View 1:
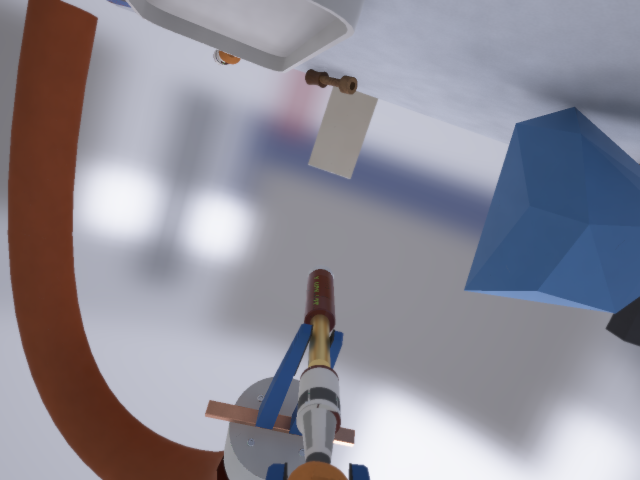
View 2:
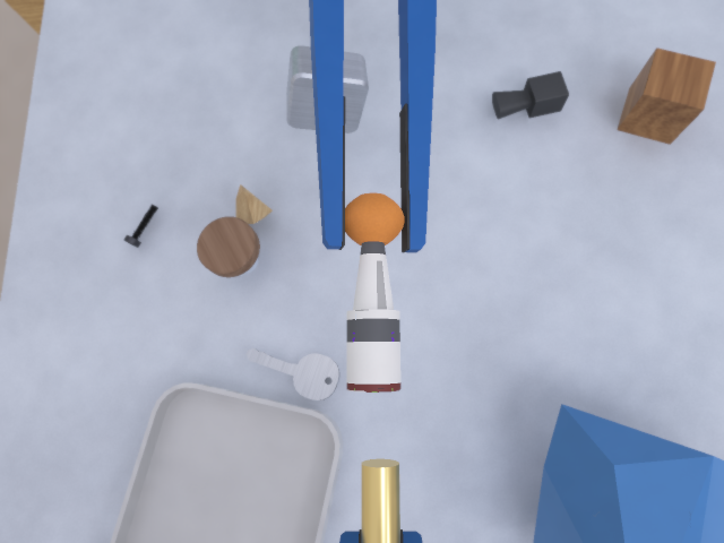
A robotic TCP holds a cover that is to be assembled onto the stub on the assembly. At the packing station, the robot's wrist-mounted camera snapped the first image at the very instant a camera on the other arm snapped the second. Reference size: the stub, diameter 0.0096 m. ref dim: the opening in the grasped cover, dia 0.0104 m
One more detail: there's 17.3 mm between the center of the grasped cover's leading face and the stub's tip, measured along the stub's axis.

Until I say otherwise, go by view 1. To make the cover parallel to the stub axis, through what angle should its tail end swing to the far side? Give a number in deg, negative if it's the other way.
0
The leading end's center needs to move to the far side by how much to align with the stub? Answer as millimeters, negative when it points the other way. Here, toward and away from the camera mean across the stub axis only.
7.2
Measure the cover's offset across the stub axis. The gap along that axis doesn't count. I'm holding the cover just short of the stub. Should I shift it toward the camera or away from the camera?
I should shift it away from the camera.
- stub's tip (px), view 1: (319, 368)
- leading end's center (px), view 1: (319, 380)
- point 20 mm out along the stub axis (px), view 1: (318, 401)
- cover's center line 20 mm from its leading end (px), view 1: (318, 419)
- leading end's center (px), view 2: (373, 390)
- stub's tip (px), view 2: (380, 463)
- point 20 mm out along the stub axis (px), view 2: (379, 381)
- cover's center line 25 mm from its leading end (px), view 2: (373, 298)
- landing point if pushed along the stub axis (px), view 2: (374, 456)
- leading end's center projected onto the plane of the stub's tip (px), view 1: (319, 354)
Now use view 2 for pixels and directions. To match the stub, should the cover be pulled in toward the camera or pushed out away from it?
Pulled in
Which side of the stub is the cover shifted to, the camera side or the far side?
The far side, 7.1 mm.
